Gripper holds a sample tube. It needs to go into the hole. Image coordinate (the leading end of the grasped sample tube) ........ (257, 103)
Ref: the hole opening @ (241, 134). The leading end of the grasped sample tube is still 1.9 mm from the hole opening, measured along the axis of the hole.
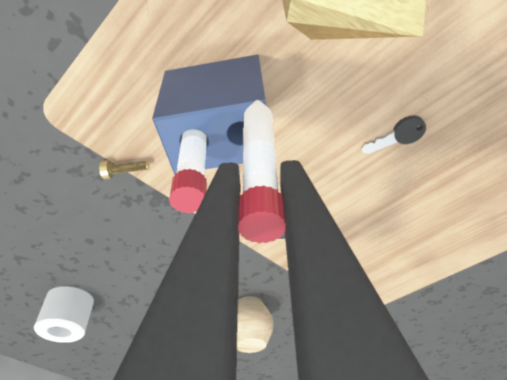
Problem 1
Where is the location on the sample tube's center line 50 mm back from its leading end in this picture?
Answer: (260, 186)
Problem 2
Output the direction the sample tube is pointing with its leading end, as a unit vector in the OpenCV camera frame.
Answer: [0.00, -0.69, 0.72]
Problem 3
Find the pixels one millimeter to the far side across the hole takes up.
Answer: 1.9
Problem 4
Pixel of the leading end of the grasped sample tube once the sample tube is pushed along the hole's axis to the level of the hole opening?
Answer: (257, 100)
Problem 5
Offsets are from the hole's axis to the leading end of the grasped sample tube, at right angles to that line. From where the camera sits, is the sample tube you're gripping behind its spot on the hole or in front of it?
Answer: In front
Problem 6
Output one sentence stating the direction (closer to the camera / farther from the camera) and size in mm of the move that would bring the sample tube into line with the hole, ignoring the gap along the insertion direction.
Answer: Move it 16.0 mm farther from the camera.
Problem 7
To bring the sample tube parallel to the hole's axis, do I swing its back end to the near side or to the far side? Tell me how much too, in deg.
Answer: near side, 1°
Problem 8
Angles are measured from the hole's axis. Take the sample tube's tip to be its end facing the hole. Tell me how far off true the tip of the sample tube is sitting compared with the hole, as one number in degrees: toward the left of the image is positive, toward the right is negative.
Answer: -2°
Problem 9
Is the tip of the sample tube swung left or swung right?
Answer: It's swung right.
